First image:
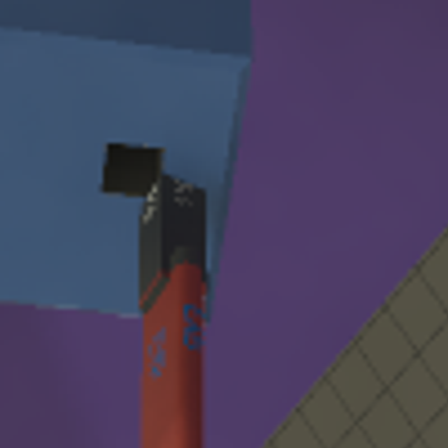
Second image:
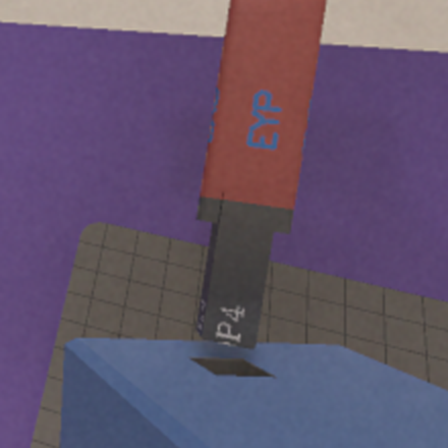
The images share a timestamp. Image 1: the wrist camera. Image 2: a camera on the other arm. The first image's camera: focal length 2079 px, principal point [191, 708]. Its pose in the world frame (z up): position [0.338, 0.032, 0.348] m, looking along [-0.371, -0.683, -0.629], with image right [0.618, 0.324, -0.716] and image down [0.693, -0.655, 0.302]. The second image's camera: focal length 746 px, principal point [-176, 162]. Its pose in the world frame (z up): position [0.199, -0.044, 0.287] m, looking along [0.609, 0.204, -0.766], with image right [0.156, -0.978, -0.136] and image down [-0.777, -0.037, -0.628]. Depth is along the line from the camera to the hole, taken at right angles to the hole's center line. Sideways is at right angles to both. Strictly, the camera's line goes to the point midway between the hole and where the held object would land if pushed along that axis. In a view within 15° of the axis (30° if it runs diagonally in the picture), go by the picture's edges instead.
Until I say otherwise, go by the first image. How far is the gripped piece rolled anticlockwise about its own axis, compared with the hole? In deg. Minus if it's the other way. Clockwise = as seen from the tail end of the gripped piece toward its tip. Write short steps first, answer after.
Across its tip, its midline runs from [151, 188] to [194, 207]
Matched to the hole, that would run from [148, 195] to [197, 200]
So it's rolled about 20° clockwise
Answer: -20
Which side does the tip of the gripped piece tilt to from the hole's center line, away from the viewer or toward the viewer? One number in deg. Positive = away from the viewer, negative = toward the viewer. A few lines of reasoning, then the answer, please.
Tip at [173, 198]
30 mm back along its center line: [171, 435]
If it were straight, that would be at [168, 403]
The difference has a component of 33.5 px away from the viewer
At about 9.78 px/mm, that's 33.5 / 9.78 = 3.4 mm
Its tail end leans asin(3.4 / 30) = 7° that way, so its tip points toward the viewer
Answer: -7
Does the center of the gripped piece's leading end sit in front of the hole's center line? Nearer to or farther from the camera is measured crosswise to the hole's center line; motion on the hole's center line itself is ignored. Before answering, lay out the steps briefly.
The first image: tip at [173, 198], hole at [132, 171]
The second image: tip at [224, 340], hole at [230, 366]
Let g be the gap along the axis, d the offset away from the first image's camera, and s the offset to the right in the first image
s ≈ 3.7 mm
In the first image it looks 2.2 mm out along the axis: 0.52 g + 0.85 d - 0.02 s = 2.2
In the second image it looks 2.4 mm out along the axis: 0.97 g + 0.14 d + 0.21 s = 2.4
Solving: g = 1.4 mm, d = 1.8 mm
Answer: no
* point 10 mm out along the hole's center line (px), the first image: [129, 233]
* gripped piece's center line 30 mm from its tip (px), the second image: [273, 25]
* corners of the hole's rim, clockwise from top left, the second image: [188, 357], [242, 358], [275, 376], [216, 375]
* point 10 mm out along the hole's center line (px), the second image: [236, 256]
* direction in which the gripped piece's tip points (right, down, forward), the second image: [-0.14, 0.99, 0.02]
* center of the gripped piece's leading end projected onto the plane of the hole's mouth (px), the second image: [223, 354]
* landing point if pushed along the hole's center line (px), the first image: [173, 189]
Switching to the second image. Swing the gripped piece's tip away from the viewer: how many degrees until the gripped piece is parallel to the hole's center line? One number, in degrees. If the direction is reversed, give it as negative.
+4
